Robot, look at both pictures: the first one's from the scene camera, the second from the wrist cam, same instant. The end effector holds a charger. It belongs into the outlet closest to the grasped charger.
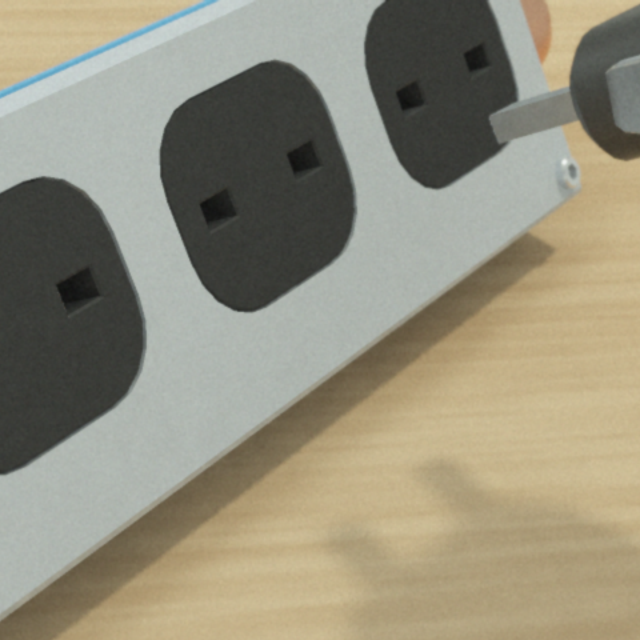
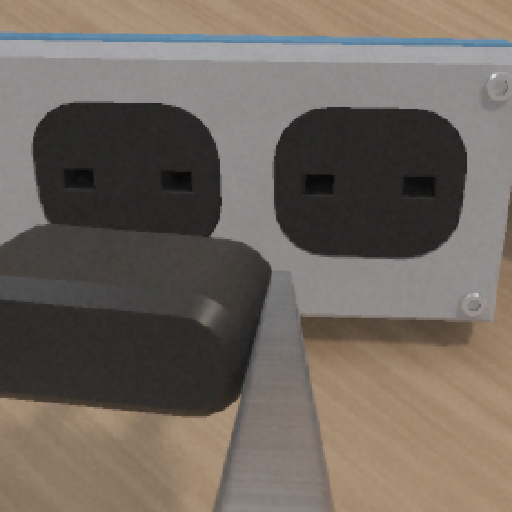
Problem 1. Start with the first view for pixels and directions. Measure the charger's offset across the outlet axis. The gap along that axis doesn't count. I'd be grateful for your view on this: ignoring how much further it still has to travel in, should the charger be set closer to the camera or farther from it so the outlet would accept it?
closer
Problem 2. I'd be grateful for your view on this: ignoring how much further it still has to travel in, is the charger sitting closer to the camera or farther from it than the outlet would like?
farther
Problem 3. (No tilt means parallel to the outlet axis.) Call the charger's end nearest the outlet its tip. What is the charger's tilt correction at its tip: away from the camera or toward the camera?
The tip needs 4.3° toward the camera.
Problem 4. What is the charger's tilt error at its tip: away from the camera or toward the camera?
The tip is off by 4.3° away from the camera.
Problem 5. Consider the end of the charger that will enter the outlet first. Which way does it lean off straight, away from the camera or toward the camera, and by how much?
Away from the camera, 4.3°
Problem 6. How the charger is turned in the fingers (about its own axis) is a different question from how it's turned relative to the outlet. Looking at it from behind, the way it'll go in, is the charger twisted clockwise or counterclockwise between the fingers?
clockwise
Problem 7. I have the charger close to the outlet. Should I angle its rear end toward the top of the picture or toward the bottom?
Bottom
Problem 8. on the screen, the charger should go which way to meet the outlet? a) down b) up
a
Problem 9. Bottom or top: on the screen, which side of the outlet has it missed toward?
top
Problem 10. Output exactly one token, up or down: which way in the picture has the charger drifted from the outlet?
up
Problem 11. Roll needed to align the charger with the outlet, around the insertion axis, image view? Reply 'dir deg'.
ccw 1.9
